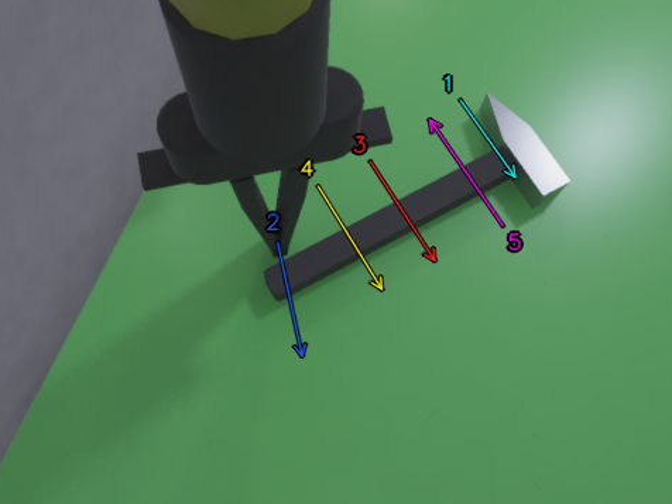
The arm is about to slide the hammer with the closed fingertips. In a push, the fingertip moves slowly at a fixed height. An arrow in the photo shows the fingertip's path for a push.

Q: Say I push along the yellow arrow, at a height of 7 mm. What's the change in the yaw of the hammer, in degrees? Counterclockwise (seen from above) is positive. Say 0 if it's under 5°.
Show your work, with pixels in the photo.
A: The push goes from (317, 185) to (381, 289).
In the photo, it goes mostly down.
The center of mass is at (506, 165).
The push's line passes left of the center of mass.
Pushing down, left of the center of mass, turns it counterclockwise.
Answer: 24
